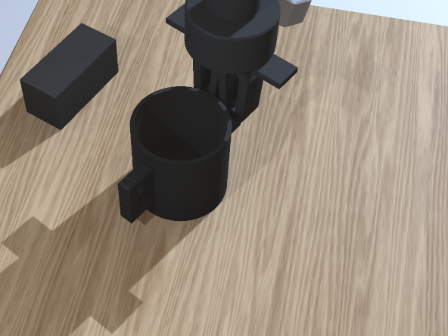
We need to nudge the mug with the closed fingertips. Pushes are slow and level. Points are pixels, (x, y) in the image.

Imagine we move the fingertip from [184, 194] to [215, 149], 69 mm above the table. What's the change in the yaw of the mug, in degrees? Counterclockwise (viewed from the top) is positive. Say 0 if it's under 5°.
34
